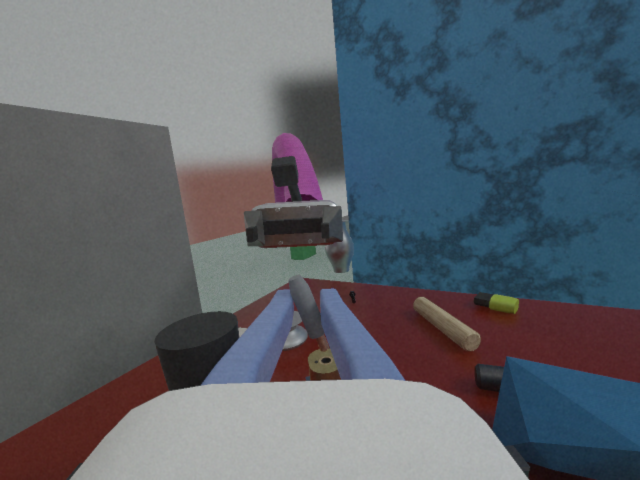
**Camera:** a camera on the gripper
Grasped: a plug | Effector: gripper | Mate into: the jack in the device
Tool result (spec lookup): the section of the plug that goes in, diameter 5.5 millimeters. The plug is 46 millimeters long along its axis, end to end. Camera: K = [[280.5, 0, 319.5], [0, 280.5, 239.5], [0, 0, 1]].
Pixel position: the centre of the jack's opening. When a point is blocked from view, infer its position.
[326, 360]
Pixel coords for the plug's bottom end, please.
[325, 349]
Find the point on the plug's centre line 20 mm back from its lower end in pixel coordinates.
[312, 318]
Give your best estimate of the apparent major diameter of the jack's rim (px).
10
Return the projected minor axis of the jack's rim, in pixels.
6
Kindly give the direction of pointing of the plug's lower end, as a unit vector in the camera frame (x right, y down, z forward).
[0.37, 0.92, 0.17]
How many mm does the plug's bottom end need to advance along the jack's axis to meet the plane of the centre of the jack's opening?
8.1 mm
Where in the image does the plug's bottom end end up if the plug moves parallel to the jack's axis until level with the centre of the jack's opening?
[326, 362]
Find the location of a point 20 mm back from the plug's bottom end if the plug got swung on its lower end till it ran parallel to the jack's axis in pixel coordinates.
[321, 316]
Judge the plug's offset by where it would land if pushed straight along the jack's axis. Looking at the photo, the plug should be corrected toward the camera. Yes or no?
No
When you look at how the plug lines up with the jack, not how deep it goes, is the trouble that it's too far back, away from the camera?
No
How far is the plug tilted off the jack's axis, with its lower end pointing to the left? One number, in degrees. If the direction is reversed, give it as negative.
-15.9
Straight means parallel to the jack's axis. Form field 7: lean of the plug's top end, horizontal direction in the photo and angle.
Left, 15.9°
